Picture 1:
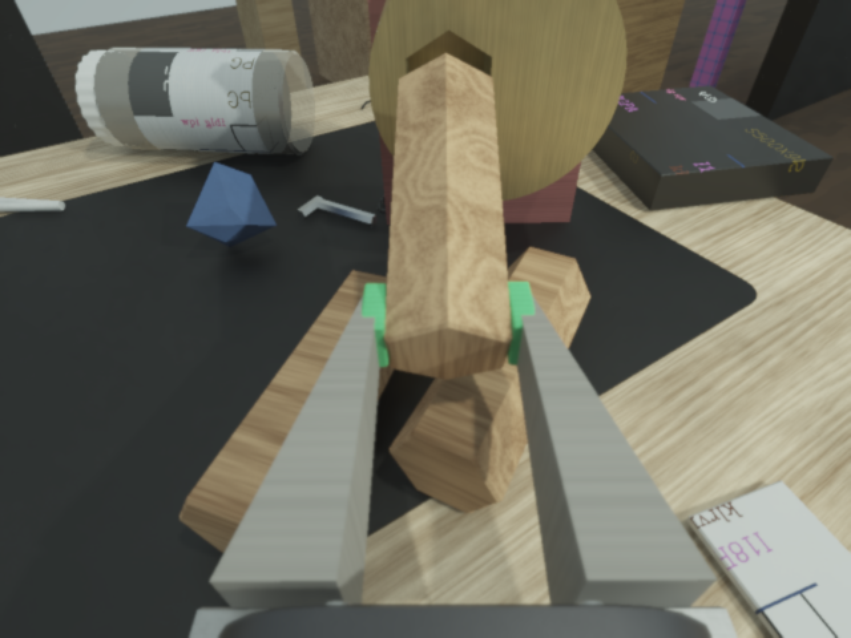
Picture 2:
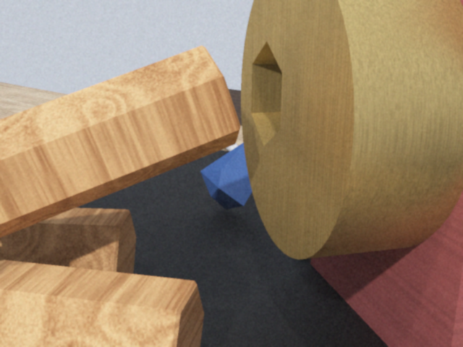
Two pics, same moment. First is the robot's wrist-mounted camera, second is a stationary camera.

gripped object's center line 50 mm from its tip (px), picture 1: [446, 207]
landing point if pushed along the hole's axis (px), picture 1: [444, 84]
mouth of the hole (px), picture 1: [448, 84]
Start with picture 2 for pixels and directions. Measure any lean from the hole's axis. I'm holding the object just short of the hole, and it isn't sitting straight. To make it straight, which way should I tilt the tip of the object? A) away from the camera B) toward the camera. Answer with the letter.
A
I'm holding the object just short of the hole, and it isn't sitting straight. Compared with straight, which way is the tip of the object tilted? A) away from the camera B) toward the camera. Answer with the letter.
B
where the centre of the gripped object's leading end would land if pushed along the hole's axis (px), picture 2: [263, 94]
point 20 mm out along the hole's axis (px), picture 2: [210, 96]
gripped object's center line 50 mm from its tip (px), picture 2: [86, 147]
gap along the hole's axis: 15.7 mm
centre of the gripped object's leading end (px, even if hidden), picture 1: [445, 99]
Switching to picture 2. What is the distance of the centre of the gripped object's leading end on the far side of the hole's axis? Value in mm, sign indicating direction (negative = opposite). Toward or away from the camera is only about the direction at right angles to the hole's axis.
1.5
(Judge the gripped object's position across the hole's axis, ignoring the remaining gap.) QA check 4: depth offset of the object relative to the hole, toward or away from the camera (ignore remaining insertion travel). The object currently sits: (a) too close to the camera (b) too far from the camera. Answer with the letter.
b
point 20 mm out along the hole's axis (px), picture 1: [449, 103]
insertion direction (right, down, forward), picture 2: [0.96, -0.06, 0.26]
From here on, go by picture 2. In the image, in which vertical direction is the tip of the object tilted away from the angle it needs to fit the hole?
Up
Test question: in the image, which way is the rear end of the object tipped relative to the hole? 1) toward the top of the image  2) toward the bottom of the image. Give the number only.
2
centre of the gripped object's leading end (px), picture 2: [221, 95]
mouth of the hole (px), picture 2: [265, 94]
